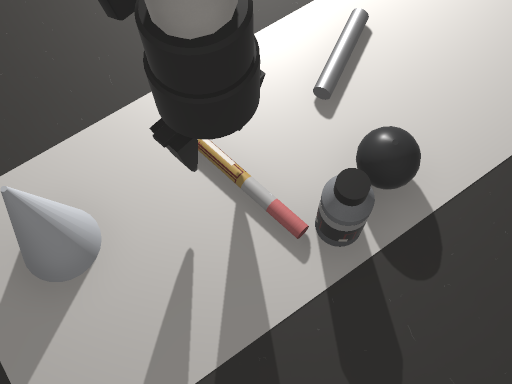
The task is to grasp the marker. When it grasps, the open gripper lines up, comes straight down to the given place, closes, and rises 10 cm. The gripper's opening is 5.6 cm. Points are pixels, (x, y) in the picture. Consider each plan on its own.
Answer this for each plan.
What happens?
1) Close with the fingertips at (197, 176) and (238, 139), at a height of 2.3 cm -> The fingers miss it, and close on air.
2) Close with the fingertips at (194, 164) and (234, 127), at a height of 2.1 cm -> The fingers miss it, and close on air.
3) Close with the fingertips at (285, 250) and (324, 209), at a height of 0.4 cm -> A finger hits the bottle on the way in.
